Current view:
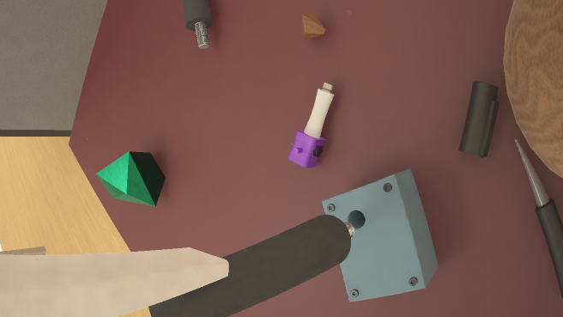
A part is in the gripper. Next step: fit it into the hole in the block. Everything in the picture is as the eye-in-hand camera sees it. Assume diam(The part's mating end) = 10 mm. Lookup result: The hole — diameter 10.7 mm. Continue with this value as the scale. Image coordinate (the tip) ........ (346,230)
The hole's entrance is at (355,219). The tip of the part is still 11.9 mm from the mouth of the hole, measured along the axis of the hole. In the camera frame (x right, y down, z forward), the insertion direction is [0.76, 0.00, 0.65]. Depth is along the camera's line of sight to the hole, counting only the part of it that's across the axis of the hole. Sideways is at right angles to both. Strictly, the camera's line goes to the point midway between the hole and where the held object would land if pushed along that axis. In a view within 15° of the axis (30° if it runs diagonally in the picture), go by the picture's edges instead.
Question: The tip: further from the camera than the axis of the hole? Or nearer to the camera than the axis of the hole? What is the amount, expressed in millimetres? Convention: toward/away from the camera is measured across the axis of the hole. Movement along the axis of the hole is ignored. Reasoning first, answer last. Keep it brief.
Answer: Tip at (346,230), hole at (355,219)
Gap along the axis ≈ 11.9 mm
Pushed straight in, it lands at (355,225)
Its miss has a component of 3.1 px further from the camera
Scale that way ≈ 1.6 px/mm
Offset = 3.1 / 1.6 = 1.9 mm
Final answer: 1.9 mm further

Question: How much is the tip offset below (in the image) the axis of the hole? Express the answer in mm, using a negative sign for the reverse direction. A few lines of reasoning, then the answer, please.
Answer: Tip at (346,230), hole at (355,219)
Gap along the axis ≈ 11.9 mm
Pushed straight in, it lands at (355,225)
Its miss has a component of 5.2 px toward the bottom of the picture
Scale that way ≈ 1.75 px/mm
Offset = 5.2 / 1.75 = 3.0 mm
Final answer: +3.0

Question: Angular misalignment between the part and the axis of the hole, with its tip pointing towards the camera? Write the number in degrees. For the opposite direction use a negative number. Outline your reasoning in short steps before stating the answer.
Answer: If it were straight, the part would be seen about 28° from end-on
It's seen about 27° from end-on
Its tail end leans 28 - 27 = 1° nearer to the camera, so its tip points further from the camera
Final answer: -1

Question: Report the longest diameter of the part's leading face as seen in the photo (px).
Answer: 18

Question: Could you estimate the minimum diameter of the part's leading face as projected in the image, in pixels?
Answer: 16

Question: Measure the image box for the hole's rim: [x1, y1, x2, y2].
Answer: [347, 210, 364, 229]

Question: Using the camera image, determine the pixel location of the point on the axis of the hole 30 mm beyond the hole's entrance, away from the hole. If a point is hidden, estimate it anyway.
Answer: (332,231)

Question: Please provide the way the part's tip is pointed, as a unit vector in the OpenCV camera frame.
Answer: [0.75, 0.00, 0.66]

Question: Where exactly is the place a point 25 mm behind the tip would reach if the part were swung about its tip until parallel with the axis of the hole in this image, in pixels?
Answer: (325,241)

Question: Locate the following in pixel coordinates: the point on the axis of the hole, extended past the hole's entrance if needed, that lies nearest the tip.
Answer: (347,224)

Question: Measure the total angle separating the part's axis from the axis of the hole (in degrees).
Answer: 0
